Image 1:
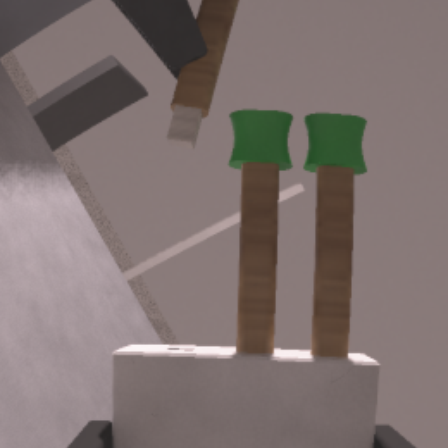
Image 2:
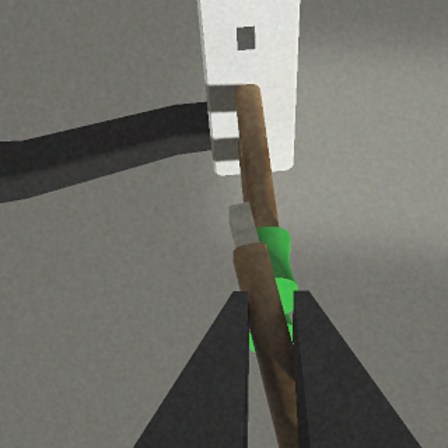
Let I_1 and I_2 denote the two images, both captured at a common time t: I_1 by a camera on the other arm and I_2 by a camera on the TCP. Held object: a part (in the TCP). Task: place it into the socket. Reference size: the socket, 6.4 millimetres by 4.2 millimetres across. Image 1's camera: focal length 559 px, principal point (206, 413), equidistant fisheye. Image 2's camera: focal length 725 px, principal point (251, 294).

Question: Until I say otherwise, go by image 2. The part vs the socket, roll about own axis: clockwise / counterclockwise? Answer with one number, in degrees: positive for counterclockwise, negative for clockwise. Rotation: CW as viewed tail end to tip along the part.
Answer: -1
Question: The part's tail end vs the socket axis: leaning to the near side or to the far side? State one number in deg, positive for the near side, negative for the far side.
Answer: -11
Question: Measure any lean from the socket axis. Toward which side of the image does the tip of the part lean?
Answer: Left
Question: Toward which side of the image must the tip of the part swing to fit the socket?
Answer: Right
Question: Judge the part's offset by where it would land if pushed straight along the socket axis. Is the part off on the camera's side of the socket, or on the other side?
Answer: the camera's side
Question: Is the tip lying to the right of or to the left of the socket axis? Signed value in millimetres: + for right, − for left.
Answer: -6
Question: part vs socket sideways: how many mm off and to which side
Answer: 6 mm, left
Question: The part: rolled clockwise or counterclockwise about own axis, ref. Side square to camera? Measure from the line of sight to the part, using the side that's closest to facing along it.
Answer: Clockwise
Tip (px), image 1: (180, 143)
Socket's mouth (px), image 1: (180, 349)
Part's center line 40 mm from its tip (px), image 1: (217, 11)
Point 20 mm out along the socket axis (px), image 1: (182, 266)
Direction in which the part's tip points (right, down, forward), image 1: [-0.22, 0.97, 0.08]
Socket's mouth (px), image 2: (246, 38)
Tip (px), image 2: (238, 211)
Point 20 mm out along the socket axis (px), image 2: (254, 102)
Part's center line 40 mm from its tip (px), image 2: (291, 416)
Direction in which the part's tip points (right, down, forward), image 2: [-0.23, -0.91, 0.35]
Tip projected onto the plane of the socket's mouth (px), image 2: (221, 38)
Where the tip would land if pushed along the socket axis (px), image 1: (174, 351)
